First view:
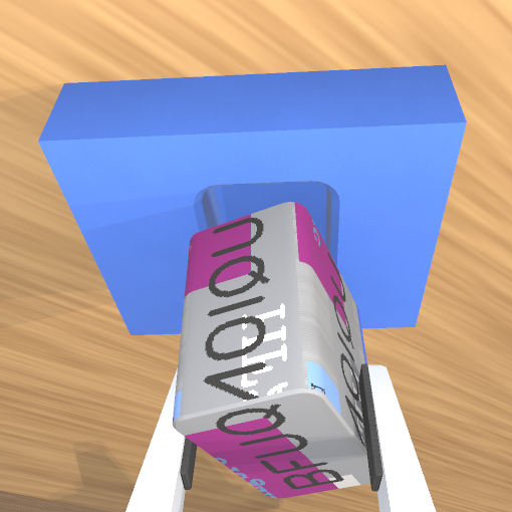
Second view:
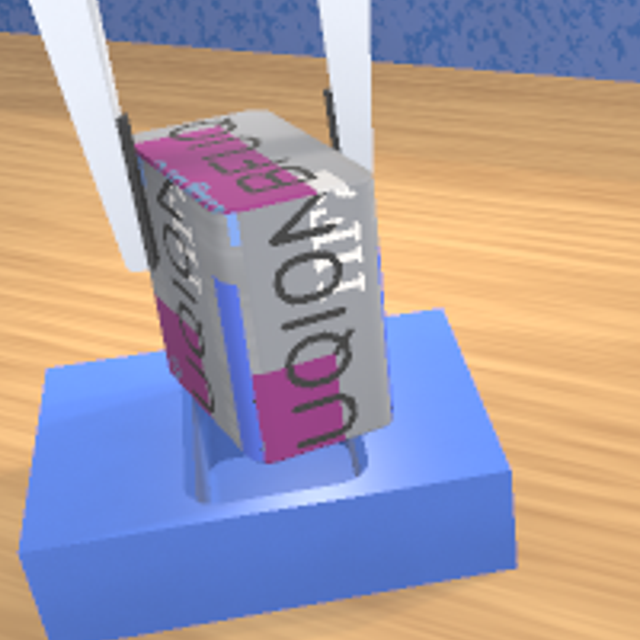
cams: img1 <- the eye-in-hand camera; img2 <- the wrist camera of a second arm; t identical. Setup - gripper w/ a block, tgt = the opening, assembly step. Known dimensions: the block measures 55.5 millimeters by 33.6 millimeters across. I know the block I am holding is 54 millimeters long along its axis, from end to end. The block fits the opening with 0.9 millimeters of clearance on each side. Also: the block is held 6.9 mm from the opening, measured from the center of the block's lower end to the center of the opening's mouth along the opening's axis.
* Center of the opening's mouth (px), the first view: (271, 262)
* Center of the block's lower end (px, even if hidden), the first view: (281, 279)
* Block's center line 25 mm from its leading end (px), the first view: (285, 351)
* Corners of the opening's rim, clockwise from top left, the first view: (197, 191), (332, 186), (328, 316), (226, 319)
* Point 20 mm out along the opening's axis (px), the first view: (271, 315)
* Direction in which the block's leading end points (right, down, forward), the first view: [-0.04, -0.79, 0.62]
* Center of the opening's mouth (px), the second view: (269, 423)
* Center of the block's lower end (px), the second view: (277, 394)
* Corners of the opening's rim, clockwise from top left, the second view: (189, 377), (333, 355), (362, 475), (194, 503)
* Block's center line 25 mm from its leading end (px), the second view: (262, 289)
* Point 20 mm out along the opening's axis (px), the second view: (254, 343)
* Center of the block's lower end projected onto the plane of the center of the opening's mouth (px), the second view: (282, 421)
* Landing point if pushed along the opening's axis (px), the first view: (281, 262)
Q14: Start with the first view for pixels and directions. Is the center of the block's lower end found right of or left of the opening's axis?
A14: Right
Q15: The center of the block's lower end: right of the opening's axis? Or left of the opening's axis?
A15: Right
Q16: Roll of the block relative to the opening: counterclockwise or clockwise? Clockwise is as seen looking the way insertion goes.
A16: Counterclockwise
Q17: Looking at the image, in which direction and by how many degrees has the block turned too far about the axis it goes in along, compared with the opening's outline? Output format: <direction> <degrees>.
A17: counterclockwise 20
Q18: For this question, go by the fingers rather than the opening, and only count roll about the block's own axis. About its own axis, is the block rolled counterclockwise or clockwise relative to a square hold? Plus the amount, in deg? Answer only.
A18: 23° counterclockwise
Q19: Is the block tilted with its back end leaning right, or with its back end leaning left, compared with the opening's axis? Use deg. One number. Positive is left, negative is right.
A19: -2
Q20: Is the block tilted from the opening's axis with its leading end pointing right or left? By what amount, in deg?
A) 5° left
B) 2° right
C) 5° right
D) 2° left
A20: D
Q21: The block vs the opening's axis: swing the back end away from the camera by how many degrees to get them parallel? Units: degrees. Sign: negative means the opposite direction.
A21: 0
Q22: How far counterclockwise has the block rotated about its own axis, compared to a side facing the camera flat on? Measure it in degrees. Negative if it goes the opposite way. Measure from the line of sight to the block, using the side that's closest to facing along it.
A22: 21
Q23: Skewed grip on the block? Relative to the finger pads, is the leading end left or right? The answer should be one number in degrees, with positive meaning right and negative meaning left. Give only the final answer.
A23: -2
